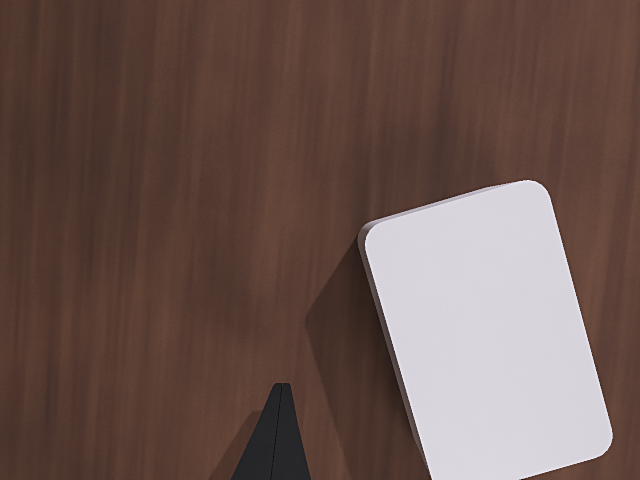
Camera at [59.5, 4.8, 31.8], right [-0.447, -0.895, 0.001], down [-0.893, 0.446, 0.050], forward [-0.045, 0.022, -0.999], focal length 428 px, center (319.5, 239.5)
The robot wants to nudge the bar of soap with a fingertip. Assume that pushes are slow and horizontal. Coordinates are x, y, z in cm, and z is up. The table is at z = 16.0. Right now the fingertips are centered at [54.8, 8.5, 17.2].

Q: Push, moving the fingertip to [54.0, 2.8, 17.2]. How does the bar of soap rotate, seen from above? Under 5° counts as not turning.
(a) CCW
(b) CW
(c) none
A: c

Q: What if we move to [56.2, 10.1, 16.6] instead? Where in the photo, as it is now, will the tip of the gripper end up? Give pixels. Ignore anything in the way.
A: [227, 365]
